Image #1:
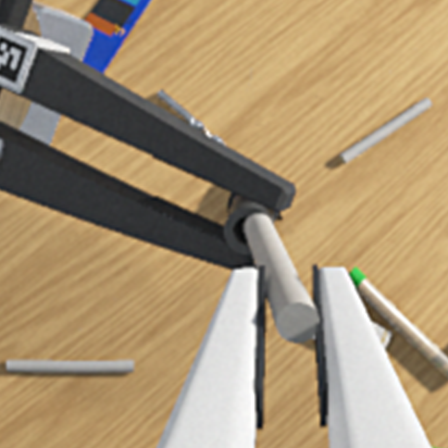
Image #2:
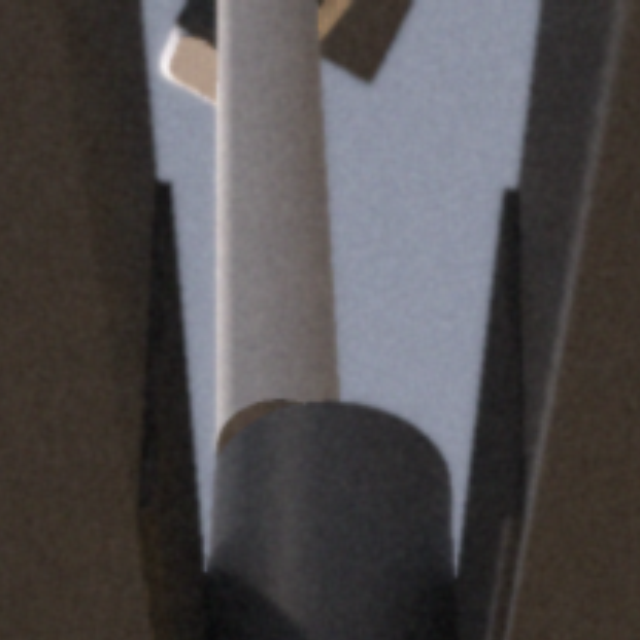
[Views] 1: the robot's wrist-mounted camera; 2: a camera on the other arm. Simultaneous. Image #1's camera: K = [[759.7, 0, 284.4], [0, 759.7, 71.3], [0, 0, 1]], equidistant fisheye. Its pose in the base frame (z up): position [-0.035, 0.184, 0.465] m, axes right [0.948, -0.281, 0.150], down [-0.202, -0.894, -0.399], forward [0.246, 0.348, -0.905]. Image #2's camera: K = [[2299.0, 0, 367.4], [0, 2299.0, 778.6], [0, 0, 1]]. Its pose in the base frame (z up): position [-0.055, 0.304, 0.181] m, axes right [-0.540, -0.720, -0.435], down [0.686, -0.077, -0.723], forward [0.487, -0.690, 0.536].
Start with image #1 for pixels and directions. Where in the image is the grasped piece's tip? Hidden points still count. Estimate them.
(258, 227)

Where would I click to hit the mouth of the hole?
(248, 231)

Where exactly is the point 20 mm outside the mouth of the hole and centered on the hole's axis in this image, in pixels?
(244, 249)

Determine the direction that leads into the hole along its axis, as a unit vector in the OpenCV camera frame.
[0.00, -0.02, 1.00]

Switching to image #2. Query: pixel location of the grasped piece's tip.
(279, 451)

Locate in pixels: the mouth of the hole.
(332, 489)

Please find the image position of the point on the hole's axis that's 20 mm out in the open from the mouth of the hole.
(336, 256)

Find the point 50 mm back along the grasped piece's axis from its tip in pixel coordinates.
(268, 26)

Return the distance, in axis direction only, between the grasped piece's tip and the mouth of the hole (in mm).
5 mm

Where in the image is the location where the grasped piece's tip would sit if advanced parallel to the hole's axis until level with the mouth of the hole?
(277, 512)

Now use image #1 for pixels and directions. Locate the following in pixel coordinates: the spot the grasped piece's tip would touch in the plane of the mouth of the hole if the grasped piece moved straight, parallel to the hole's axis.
(258, 223)

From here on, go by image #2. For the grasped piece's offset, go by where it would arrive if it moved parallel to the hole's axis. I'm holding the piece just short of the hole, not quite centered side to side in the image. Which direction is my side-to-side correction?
Rightward.

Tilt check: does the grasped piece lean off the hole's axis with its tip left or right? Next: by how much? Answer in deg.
right, 2 degrees

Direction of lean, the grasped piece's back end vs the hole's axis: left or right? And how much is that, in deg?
left, 2 degrees

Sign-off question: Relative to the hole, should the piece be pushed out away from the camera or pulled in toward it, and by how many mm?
In toward the camera, 2 mm

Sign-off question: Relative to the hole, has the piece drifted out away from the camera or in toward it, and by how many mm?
Out away from the camera, 2 mm

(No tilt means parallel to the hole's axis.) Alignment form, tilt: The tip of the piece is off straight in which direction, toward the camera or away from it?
The tip is off straight by 6° toward the camera.

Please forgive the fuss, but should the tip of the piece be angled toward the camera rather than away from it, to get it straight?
No
